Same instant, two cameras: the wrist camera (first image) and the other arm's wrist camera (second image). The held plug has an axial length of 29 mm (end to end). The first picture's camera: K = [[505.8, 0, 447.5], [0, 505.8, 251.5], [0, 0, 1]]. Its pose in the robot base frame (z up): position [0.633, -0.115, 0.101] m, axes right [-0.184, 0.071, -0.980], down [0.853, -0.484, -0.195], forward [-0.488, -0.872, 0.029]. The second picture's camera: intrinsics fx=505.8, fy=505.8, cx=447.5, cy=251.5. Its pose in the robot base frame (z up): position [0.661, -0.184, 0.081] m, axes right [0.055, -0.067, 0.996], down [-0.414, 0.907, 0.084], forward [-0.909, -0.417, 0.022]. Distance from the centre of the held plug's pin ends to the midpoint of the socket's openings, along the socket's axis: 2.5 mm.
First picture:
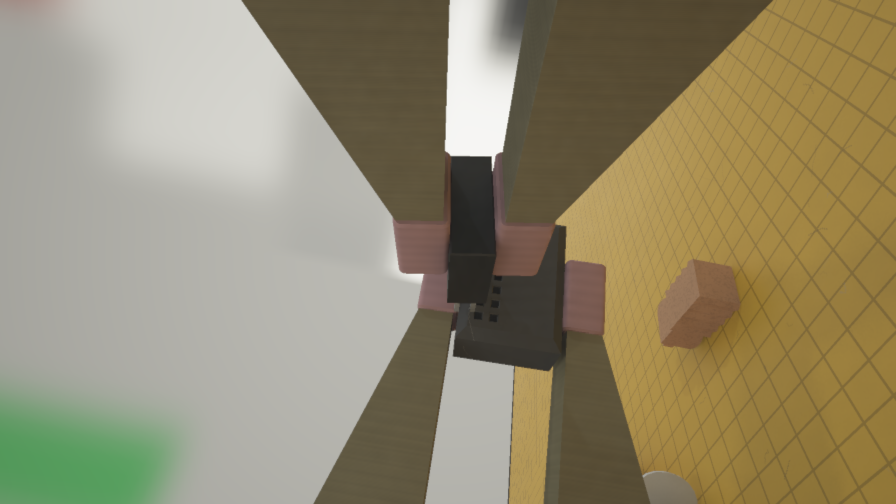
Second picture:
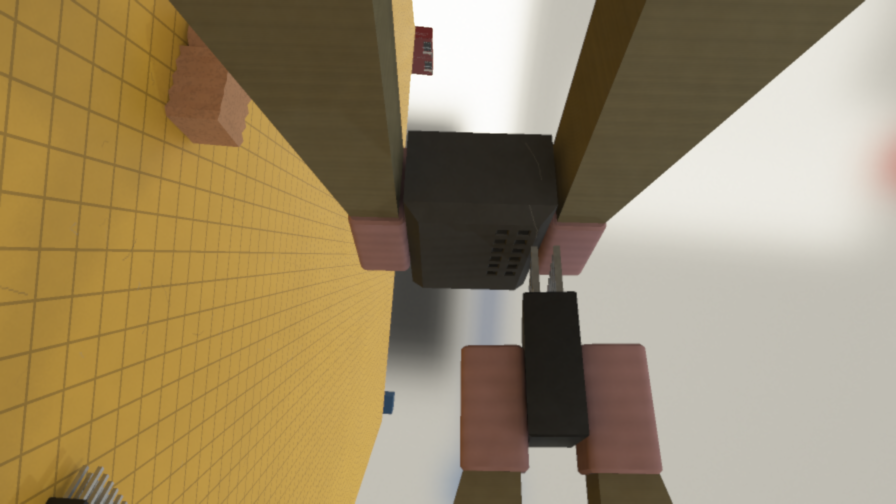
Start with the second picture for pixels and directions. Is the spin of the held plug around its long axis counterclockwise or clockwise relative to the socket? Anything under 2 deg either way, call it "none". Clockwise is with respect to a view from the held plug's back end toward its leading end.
Counterclockwise
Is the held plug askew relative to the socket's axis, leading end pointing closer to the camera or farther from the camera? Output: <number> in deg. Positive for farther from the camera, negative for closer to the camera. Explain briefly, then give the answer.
Leading end at x=542, y=268
20 mm back along its center line: x=549, y=383
If it were straight, that would be at x=549, y=383
The difference has a component of 0.0 px farther from the camera
At about 1.13 px/mm, that's 0.0 / 1.13 = 0.0 mm
Its back end leans asin(0.0 / 20) = 0° that way
Answer: 0
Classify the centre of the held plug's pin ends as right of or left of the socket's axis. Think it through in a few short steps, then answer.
Leading end at x=542, y=268, socket at x=506, y=255
Gap along the axis ≈ 2.5 mm
Pushed straight in, it lands at x=541, y=255
Its miss has a component of 35.4 px right
Scale that way ≈ 5.66 px/mm
Offset = 35.4 / 5.66 = 6.3 mm
Answer: Right
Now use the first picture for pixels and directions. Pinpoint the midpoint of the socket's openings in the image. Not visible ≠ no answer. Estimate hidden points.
x=490, y=282
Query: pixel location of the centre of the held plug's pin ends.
x=463, y=274
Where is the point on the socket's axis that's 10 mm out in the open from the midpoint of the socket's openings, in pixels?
x=494, y=261
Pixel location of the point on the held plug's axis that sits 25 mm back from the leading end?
x=470, y=213
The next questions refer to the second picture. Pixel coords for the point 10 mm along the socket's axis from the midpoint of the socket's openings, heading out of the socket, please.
x=508, y=308
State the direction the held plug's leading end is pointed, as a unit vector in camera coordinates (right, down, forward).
[0.02, -0.91, 0.42]
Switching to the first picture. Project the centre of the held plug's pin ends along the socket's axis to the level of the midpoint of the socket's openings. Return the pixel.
x=463, y=279
